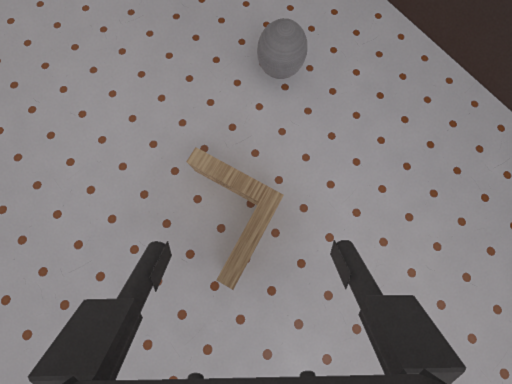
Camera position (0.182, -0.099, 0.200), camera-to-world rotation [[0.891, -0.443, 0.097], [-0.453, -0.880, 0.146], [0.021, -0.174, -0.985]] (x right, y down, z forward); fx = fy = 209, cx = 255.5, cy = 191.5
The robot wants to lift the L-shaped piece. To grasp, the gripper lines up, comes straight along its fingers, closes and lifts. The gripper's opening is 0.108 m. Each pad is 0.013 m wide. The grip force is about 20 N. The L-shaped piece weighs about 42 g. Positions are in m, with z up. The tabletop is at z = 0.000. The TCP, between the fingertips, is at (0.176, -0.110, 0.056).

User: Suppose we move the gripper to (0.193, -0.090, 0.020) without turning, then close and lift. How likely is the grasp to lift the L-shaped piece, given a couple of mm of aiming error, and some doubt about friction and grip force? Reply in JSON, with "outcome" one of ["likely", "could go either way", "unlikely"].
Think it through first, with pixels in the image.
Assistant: Open fingertips: (194, 214) and (320, 213)
Their height above the table: 0.020 m
Way in: clear.
The fingers overlap it by 0.019 m from their tips.
Width at the pads: 0.028 m
Once gripped, the pads press on it head-on.
Weight: about 42 g
Center of mass: (240, 208)
The pads can hold that.
Answer: {"outcome": "likely"}

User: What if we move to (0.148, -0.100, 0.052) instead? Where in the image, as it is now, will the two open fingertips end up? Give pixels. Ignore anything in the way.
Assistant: (127, 253) and (286, 252)

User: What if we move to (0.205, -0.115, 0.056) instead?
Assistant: (213, 235) and (371, 234)

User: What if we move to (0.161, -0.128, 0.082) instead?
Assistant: (136, 300) and (342, 297)

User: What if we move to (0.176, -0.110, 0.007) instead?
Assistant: (191, 243) and (311, 242)

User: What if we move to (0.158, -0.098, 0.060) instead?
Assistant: (134, 245) and (301, 244)

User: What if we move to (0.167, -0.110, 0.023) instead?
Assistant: (174, 250) and (306, 249)

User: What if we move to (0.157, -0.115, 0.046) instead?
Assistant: (152, 266) and (306, 265)
